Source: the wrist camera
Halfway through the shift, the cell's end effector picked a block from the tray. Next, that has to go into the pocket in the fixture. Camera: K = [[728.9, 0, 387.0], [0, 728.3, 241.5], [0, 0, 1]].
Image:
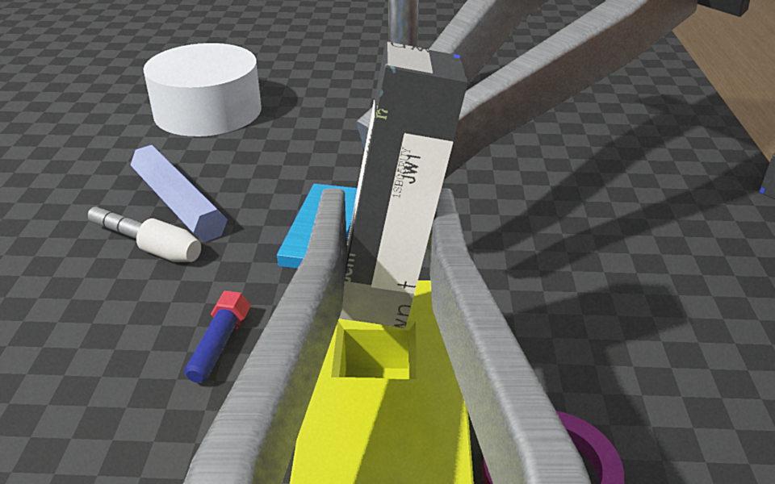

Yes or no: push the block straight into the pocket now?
No. Tilt the block's back end 11° to the left and 5° nearer to the camera, pivoting on its tip. Shift the block 0.8 mm to the right and 5.1 mm nearer to the camera. Then push it straight in.

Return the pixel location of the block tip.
(371, 304)

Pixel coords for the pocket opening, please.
(375, 348)

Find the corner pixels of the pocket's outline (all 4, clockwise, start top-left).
(343, 324), (409, 325), (409, 373), (338, 372)

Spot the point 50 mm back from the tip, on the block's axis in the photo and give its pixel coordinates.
(406, 145)

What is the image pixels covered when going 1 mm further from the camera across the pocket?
2.4

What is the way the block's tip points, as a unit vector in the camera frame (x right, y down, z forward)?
[-0.19, 0.84, 0.51]

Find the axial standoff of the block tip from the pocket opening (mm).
12.6 mm

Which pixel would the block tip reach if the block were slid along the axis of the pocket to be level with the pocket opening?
(372, 335)

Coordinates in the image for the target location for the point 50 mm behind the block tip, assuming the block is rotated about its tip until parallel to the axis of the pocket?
(369, 150)
